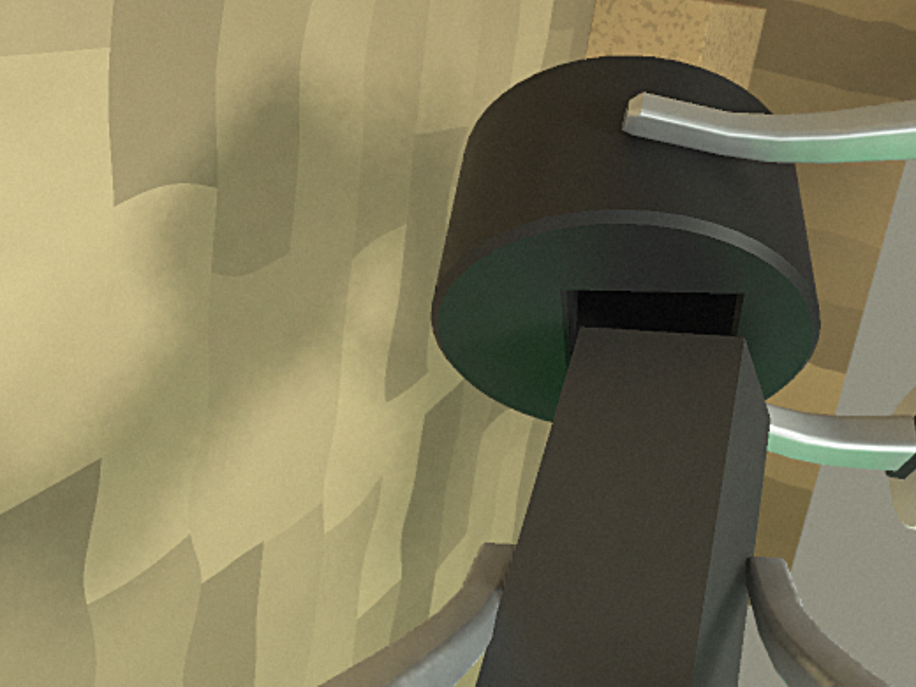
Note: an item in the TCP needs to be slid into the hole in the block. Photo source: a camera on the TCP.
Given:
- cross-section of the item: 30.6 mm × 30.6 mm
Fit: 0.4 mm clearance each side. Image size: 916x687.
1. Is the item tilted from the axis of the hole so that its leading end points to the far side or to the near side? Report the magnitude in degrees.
near side, 4°
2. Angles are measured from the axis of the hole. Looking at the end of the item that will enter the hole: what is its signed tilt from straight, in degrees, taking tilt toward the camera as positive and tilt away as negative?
4°
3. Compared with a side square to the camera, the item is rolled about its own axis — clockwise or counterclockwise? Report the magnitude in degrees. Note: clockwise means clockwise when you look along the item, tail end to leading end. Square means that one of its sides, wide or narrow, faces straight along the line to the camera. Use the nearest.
counterclockwise, 18°
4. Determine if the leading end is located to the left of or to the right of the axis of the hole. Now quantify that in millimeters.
right, 5.5 mm
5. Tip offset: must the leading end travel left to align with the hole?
yes
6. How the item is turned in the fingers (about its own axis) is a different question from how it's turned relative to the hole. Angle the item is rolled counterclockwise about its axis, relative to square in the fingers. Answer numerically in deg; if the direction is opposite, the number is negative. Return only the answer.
16
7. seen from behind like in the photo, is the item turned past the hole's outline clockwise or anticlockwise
anticlockwise
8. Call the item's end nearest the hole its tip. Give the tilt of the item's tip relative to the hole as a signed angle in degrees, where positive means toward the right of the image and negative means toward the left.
+12°
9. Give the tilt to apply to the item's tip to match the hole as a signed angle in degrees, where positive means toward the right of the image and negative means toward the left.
-12°
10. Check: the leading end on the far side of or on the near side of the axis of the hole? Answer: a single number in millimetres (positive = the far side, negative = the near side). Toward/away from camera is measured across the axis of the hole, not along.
0.9
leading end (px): (678, 372)
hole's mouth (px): (649, 342)
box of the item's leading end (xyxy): [580, 325, 771, 417]
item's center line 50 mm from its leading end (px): (619, 666)
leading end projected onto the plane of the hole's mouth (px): (678, 344)
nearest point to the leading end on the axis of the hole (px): (649, 370)
